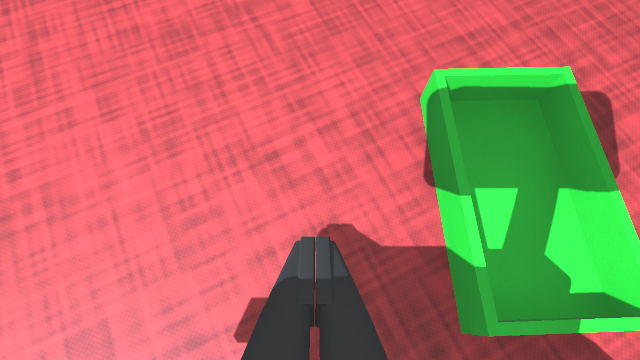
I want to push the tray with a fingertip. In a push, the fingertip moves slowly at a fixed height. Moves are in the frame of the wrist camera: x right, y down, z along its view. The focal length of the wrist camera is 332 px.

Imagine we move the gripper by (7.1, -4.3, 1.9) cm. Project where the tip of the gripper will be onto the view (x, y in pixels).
(481, 138)

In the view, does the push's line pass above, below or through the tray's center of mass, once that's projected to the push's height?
Above it

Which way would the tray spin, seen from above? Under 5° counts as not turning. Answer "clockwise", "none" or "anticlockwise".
clockwise

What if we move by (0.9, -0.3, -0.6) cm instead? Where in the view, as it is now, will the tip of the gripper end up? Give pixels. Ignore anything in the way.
(340, 243)

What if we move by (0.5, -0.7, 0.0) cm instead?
(327, 228)
